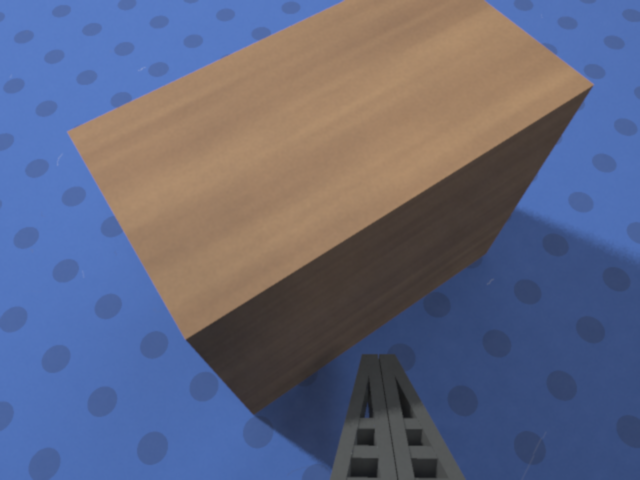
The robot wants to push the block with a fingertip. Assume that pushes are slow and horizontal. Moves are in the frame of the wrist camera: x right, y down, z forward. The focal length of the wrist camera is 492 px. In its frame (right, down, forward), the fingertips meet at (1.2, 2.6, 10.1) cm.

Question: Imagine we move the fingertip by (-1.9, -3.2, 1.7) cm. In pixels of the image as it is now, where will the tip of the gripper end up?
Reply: (288, 214)

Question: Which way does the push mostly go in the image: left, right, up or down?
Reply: up

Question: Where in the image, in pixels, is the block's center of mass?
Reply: (333, 209)

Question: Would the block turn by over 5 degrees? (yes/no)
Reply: yes

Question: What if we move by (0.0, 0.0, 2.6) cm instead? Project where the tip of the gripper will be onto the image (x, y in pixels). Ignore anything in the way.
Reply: (366, 340)

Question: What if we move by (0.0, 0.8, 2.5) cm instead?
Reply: (366, 372)

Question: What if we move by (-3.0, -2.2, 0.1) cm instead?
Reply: (232, 258)
